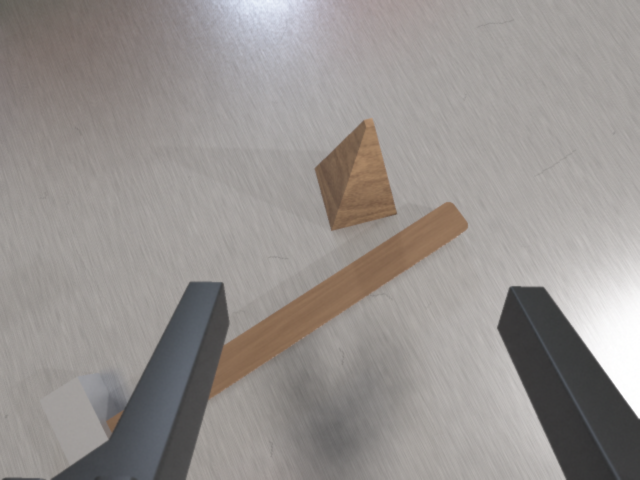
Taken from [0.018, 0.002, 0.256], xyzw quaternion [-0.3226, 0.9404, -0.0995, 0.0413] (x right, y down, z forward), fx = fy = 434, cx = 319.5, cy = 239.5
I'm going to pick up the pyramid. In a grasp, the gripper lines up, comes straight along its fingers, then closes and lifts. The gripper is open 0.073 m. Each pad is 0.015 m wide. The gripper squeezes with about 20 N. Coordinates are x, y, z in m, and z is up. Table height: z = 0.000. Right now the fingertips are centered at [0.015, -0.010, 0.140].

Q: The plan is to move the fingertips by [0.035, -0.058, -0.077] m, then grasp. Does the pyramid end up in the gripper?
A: No.

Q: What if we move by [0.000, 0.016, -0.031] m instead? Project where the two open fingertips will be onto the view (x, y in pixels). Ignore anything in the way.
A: [215, 350] and [437, 354]

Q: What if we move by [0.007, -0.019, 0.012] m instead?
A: [244, 223] and [540, 227]

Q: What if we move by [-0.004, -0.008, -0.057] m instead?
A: [279, 304] and [464, 307]
